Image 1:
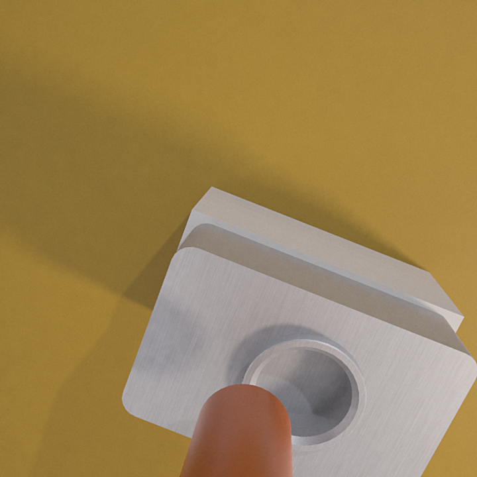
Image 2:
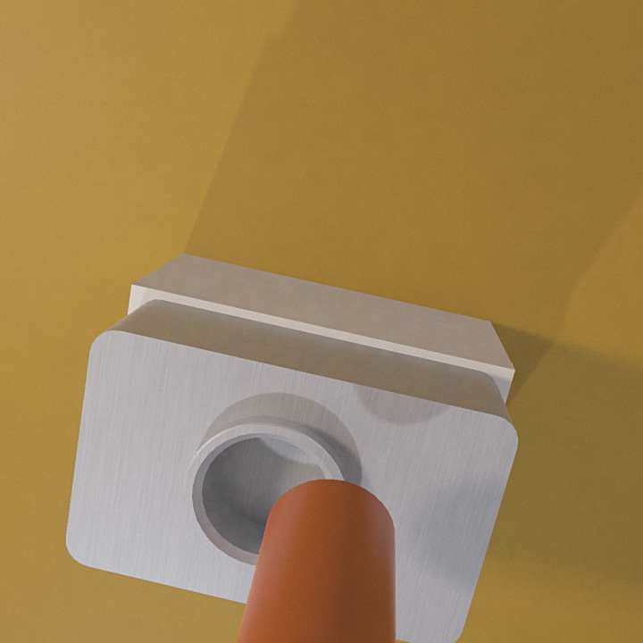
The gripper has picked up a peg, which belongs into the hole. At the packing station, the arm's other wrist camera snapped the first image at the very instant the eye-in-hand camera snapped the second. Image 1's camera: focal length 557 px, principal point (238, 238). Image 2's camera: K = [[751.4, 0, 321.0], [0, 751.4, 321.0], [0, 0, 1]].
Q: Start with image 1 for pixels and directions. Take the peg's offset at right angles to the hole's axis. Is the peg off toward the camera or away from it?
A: away
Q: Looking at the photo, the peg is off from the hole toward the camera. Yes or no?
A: No
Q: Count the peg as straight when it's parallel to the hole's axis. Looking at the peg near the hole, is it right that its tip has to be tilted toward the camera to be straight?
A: Yes
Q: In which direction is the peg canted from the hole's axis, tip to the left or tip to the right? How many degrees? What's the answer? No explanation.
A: Left, 1°
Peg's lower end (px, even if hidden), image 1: (244, 425)
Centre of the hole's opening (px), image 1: (303, 397)
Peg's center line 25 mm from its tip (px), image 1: (238, 471)
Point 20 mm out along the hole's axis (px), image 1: (304, 432)
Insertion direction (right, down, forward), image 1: [0.09, -0.25, 0.96]
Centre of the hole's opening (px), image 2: (264, 501)
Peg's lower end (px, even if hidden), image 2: (331, 529)
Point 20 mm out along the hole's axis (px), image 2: (249, 545)
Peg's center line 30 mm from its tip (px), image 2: (318, 629)
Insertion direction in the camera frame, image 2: [0.09, -0.25, 0.96]
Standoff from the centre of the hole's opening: 0.0174 m
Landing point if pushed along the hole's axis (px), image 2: (336, 492)
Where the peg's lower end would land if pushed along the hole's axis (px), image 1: (248, 395)
